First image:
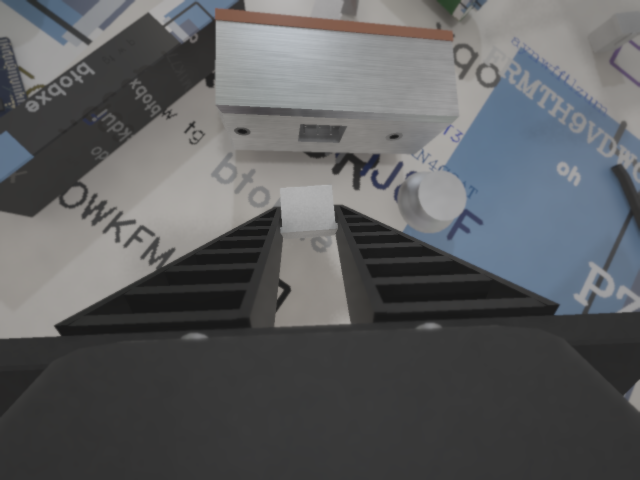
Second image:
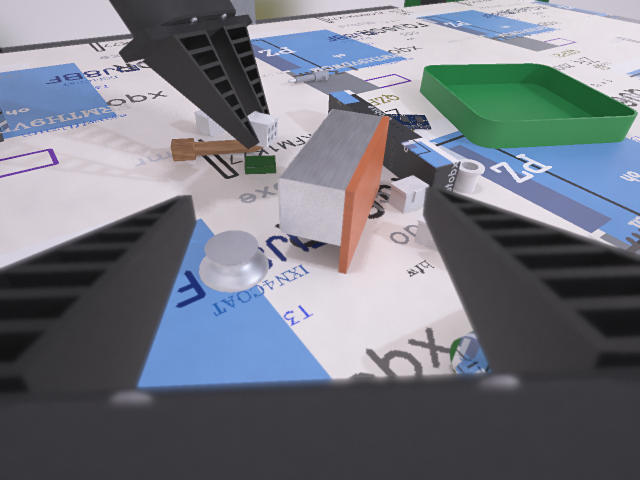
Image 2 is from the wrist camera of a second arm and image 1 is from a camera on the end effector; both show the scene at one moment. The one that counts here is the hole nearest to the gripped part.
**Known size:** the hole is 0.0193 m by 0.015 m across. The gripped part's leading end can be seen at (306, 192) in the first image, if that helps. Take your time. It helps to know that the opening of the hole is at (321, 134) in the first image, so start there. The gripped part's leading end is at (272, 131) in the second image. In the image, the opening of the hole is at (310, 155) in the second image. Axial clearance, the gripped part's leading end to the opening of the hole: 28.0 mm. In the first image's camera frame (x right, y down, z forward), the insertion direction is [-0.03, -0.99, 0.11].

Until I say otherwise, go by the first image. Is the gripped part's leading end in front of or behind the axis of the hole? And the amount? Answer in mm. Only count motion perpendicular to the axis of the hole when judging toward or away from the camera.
8.2 mm in front
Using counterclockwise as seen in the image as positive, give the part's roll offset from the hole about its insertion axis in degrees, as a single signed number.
6.5
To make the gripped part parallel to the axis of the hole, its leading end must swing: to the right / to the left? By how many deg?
2.8° right
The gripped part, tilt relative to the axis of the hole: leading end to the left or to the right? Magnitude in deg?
2.8° left
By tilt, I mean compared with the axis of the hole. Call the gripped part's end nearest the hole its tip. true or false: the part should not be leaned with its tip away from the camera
true
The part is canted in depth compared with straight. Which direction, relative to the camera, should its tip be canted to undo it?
Toward the camera
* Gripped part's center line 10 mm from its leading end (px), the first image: (308, 217)
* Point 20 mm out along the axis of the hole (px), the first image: (322, 179)
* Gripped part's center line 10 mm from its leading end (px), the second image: (258, 128)
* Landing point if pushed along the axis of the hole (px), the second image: (314, 139)
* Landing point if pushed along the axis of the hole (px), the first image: (304, 124)
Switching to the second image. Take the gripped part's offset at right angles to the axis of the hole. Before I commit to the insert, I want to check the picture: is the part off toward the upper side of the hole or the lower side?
It's off toward the upper side in the picture.
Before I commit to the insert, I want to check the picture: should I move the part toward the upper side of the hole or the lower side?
Move it toward the lower side in the picture.
